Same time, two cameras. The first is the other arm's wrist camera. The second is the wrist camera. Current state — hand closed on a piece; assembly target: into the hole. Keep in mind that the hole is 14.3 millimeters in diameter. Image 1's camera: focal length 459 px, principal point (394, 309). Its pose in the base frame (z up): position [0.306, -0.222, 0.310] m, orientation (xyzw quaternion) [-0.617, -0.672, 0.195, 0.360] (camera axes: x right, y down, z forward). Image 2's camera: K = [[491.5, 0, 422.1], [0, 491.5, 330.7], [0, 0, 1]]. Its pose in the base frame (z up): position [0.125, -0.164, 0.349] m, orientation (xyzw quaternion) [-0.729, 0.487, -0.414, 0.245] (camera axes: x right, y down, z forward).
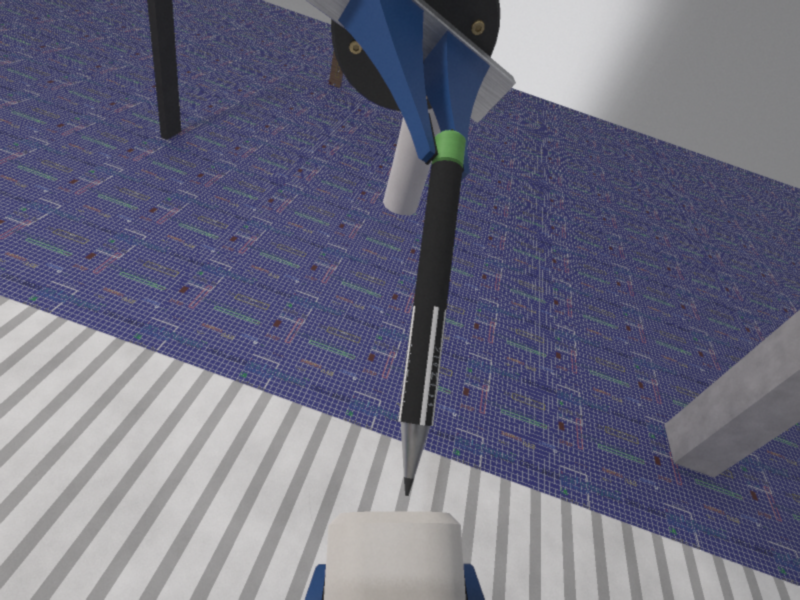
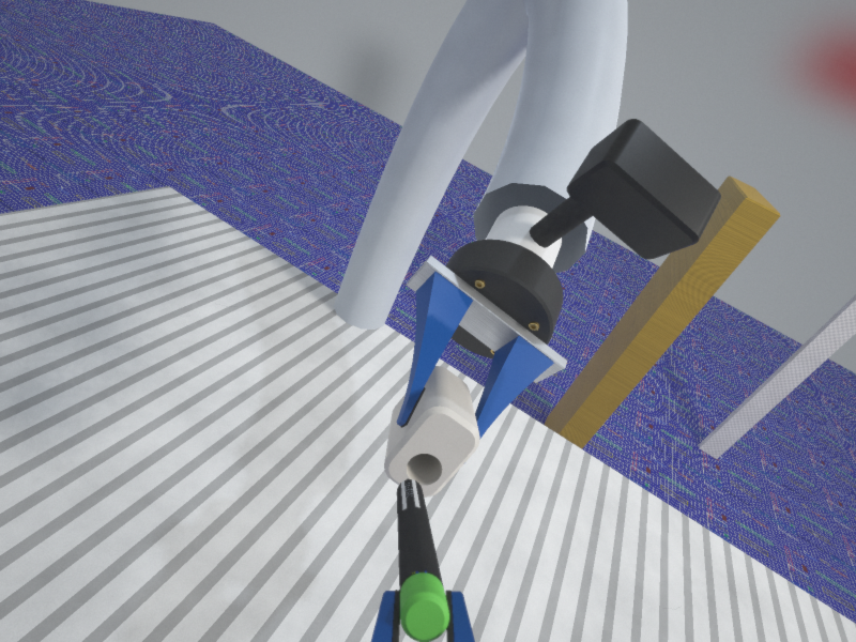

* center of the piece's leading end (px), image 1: (406, 495)
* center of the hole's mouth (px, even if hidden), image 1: (388, 519)
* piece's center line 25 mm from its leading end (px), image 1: (419, 395)
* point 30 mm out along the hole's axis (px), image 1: (389, 396)
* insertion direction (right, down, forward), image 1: [0.00, 0.88, -0.47]
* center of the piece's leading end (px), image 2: (408, 479)
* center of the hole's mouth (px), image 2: (424, 469)
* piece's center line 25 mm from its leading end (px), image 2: (410, 498)
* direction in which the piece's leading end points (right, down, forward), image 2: [-0.06, 0.04, 1.00]
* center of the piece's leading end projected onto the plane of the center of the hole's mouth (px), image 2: (408, 471)
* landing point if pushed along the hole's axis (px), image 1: (407, 520)

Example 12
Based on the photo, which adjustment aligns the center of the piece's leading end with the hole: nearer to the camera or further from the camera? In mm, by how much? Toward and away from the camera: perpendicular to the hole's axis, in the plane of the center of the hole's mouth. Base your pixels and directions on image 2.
1.0 mm nearer

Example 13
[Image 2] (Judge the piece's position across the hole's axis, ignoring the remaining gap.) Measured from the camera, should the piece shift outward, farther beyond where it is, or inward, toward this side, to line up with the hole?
Inward

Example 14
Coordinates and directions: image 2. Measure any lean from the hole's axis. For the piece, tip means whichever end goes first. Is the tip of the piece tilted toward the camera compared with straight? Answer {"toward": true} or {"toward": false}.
{"toward": false}

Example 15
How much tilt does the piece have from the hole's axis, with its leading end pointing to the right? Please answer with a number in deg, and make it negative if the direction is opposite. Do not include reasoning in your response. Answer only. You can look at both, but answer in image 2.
-3

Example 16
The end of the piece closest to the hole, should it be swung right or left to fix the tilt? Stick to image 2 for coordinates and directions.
It should be swung right.

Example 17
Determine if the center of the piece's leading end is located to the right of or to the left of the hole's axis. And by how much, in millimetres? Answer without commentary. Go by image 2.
6.2 mm left

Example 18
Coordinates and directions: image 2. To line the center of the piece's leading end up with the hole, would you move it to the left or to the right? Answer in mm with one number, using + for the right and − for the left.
+6.2
